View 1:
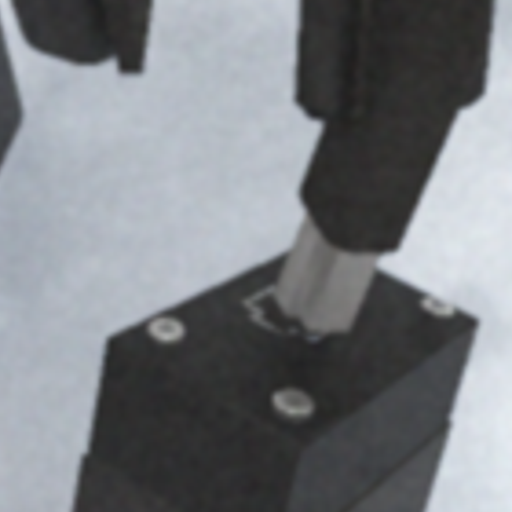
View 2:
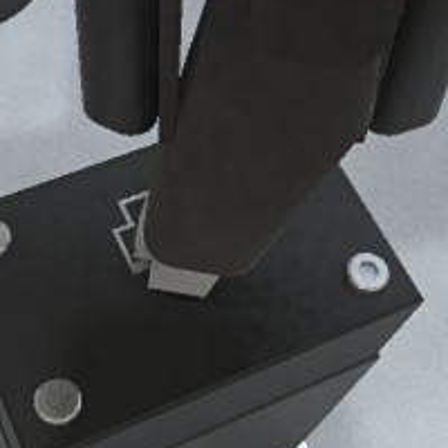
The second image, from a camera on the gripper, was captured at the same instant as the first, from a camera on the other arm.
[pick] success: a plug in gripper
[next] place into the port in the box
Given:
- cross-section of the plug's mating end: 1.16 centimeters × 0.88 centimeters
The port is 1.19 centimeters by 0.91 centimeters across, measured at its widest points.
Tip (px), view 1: (312, 306)
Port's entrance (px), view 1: (292, 313)
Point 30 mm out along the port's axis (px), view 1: (336, 127)
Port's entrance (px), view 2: (169, 234)
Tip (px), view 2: (182, 245)
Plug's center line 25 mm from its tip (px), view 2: (227, 161)
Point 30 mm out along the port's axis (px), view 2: (202, 89)
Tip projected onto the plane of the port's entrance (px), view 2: (179, 255)
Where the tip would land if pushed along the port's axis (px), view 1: (308, 322)

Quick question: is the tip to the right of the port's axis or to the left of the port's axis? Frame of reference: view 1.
Right

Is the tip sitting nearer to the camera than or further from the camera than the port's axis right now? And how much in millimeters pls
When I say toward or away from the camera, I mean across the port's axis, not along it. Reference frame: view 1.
1 mm nearer

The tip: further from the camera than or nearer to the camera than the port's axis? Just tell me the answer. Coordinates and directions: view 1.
Nearer

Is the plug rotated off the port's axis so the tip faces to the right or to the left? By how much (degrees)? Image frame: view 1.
7.1° left

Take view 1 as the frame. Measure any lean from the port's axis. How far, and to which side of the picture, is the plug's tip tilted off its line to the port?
7.1° to the left

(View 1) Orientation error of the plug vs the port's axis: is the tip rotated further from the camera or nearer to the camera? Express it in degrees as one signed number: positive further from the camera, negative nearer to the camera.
4.5

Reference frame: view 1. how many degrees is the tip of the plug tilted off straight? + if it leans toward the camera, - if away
-4.5°

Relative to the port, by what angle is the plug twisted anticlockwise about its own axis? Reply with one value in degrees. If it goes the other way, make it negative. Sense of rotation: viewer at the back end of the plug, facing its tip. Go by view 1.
-32.0

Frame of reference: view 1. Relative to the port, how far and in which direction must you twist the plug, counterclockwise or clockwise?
Twist it 32.0° counterclockwise.

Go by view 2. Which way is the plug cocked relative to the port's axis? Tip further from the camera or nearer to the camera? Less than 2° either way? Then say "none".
Further

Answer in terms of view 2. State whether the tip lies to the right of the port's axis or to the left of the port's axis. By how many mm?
2 mm right

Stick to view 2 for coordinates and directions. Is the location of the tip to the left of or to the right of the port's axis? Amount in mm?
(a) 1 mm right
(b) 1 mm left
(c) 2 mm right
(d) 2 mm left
c
